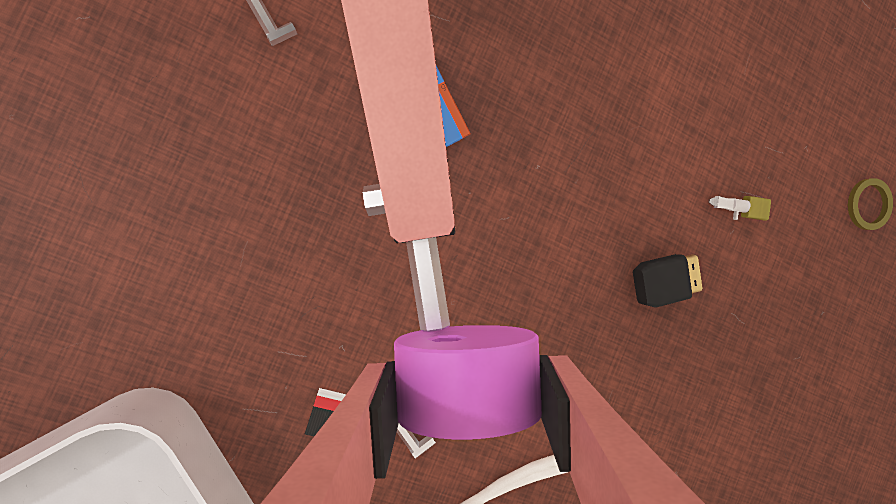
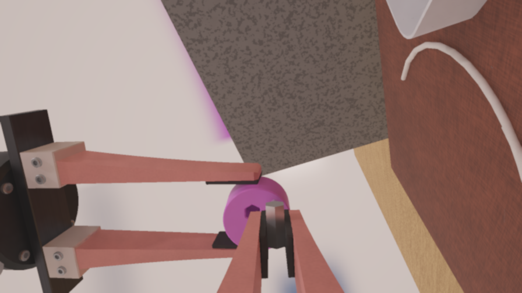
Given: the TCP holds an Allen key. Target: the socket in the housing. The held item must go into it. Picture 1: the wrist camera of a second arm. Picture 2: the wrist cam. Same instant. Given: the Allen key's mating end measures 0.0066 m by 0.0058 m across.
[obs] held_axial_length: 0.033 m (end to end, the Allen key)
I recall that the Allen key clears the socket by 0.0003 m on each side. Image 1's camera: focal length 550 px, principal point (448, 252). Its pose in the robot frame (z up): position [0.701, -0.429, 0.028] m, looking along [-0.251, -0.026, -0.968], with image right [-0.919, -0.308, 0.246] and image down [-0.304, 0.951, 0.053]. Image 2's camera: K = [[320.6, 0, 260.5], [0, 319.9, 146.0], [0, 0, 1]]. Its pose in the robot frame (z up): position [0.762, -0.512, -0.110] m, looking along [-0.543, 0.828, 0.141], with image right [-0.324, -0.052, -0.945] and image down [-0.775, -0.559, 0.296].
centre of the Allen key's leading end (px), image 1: (435, 329)
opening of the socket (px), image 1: (446, 338)
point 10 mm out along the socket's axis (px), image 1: (444, 288)
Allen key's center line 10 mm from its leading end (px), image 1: (428, 284)
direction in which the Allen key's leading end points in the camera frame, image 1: [0.16, 0.99, 0.02]
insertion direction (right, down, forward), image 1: [0.05, 1.00, 0.02]
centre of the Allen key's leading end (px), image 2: (274, 206)
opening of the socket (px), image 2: (252, 212)
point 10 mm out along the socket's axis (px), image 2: (251, 223)
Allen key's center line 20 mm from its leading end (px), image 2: (275, 223)
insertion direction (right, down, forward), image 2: [0.02, -0.24, 0.97]
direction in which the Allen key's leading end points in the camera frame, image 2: [0.03, -0.13, 0.99]
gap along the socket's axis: 0 mm
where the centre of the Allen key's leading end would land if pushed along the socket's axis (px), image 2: (274, 205)
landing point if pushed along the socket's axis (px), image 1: (435, 331)
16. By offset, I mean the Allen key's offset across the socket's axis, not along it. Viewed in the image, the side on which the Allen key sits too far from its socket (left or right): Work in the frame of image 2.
Right
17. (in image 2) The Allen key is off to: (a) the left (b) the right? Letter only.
b
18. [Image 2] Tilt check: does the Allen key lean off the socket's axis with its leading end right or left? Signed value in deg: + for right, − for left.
+1
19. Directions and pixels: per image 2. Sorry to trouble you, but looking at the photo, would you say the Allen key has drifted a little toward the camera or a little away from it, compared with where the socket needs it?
toward
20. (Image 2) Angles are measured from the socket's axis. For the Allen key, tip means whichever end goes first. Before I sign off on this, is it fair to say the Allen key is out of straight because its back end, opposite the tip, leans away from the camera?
No
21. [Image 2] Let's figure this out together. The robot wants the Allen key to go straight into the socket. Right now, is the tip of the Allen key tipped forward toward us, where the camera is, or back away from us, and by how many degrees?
Back away from us, 6 degrees.
